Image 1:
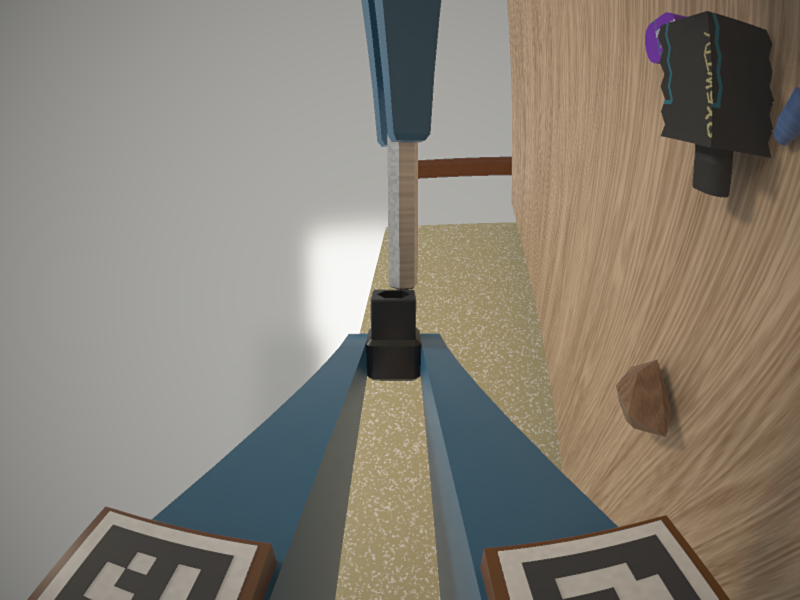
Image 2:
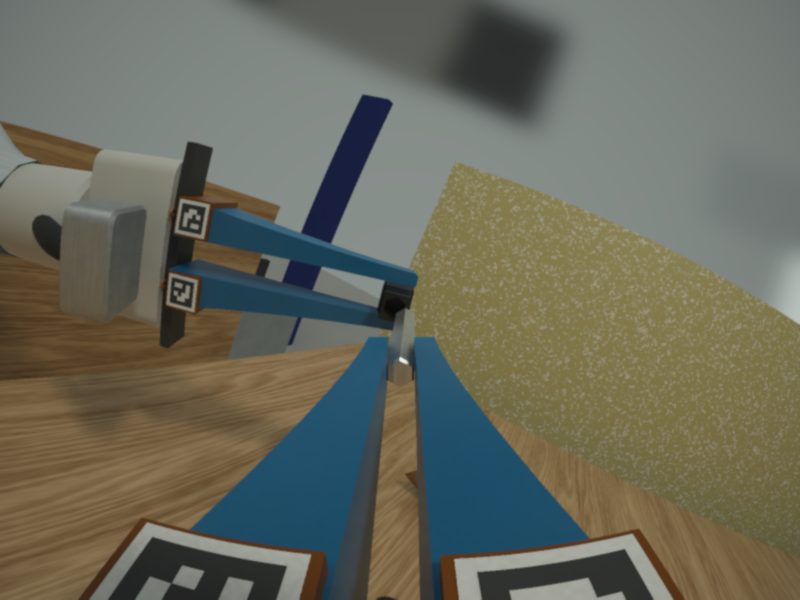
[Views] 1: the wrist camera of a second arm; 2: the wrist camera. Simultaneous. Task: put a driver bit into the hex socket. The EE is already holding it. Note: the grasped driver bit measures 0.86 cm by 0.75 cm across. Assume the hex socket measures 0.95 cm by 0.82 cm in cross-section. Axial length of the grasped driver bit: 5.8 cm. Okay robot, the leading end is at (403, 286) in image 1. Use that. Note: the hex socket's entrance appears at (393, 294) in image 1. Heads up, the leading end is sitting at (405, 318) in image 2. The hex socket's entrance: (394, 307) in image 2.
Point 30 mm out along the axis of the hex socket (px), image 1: (393, 184)
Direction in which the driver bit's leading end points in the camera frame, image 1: [0.00, 0.95, 0.31]
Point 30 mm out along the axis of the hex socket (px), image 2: (391, 329)
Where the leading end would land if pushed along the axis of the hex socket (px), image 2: (405, 317)
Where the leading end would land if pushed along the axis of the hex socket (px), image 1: (403, 289)

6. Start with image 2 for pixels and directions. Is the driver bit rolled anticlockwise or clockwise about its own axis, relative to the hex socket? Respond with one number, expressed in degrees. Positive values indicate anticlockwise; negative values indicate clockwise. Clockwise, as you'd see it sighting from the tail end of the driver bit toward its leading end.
15

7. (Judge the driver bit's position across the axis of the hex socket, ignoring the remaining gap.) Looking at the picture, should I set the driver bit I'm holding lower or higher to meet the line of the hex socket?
higher

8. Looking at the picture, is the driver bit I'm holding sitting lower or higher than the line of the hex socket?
lower
